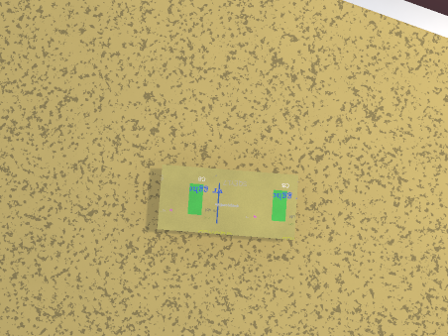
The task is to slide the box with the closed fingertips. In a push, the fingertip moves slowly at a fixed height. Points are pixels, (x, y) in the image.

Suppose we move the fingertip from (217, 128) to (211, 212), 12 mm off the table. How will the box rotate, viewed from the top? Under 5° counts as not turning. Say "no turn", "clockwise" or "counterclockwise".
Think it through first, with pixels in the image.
In the image, it goes mostly down.
The center of mass is at (225, 203).
The push's line passes left of the center of mass.
Pushing down, left of the center of mass, turns it counterclockwise.
Answer: counterclockwise
